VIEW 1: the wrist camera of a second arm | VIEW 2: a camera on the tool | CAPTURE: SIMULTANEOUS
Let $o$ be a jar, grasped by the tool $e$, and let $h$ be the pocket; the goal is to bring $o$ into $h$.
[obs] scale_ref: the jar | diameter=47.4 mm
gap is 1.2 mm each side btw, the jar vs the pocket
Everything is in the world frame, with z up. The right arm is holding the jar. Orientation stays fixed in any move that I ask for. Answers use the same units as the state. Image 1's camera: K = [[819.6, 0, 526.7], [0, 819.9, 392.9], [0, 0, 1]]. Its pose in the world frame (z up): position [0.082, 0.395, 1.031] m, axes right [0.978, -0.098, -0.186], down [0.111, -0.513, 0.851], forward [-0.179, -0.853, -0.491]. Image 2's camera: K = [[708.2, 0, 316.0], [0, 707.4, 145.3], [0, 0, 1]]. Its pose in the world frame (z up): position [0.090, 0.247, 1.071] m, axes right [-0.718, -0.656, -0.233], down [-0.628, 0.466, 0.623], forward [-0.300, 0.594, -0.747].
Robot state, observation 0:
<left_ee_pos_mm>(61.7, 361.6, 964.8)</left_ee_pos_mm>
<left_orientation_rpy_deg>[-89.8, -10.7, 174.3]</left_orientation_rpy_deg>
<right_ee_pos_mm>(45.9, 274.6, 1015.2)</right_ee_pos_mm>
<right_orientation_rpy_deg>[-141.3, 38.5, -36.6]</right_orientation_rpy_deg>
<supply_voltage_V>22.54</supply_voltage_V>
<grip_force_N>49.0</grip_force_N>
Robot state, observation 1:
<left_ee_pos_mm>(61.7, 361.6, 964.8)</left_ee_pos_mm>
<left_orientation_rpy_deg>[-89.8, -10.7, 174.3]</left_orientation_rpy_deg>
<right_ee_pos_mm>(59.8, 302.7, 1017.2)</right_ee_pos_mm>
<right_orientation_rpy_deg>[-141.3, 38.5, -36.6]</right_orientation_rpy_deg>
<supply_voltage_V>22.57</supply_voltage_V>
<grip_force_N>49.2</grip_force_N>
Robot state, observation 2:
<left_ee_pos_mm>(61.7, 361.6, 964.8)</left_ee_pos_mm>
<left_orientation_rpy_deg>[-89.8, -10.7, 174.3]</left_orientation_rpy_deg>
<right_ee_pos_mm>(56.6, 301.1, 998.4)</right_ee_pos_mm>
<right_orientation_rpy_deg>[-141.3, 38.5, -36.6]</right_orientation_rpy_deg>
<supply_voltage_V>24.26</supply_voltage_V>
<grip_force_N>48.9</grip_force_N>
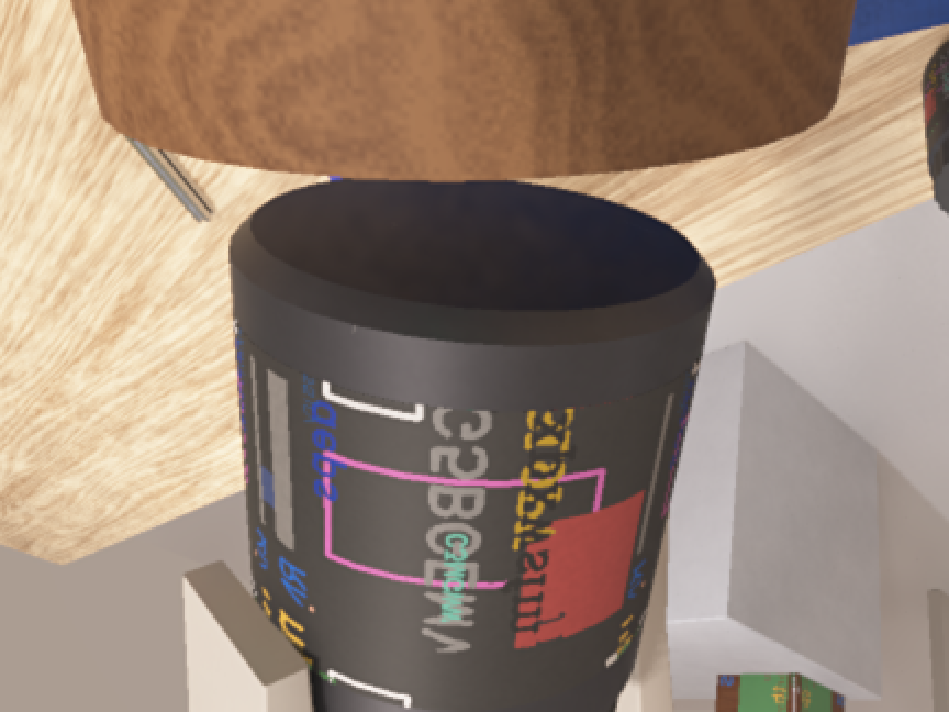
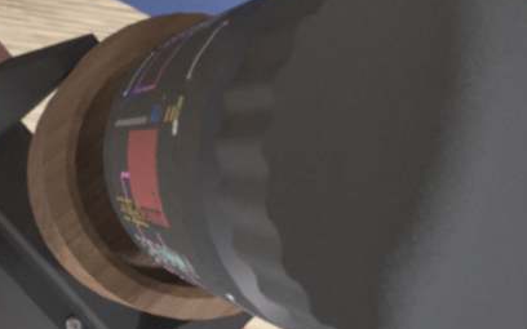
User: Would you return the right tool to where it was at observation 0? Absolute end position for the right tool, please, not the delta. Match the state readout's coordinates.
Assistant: (45.9, 274.6, 1015.2)
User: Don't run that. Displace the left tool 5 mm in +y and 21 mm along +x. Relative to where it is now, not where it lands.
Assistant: (21.0, 5.0, 0.0)
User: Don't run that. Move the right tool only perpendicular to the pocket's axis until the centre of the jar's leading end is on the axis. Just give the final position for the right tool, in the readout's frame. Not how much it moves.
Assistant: (56.6, 301.2, 998.6)
